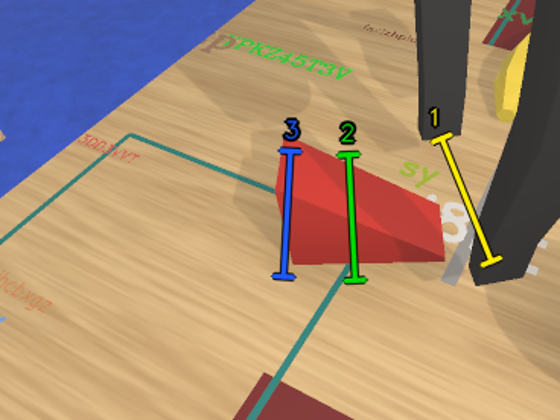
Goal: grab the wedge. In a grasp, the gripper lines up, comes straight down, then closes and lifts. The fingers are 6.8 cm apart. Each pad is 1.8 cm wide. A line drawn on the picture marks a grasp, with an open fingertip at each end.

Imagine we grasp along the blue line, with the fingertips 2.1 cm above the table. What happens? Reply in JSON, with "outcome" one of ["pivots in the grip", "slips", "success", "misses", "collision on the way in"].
{"outcome": "success"}
